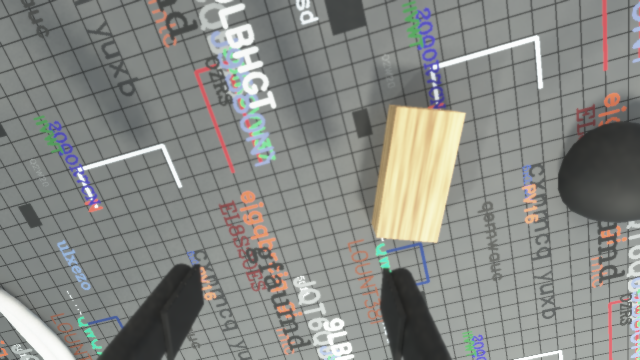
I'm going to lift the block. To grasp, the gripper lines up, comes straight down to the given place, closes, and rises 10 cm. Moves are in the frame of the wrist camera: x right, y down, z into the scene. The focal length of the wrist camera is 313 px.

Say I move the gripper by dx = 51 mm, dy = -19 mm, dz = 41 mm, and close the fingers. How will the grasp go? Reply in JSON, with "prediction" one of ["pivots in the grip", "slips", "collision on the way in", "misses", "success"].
{"prediction": "success"}

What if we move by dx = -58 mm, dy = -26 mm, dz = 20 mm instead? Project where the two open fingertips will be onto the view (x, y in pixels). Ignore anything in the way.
(86, 209) and (238, 212)

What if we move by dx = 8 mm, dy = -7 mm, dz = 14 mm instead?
(234, 255) and (393, 258)

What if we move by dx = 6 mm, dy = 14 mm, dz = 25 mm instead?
(236, 296) and (383, 298)

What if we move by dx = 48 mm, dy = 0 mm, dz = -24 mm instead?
(335, 310) and (560, 315)
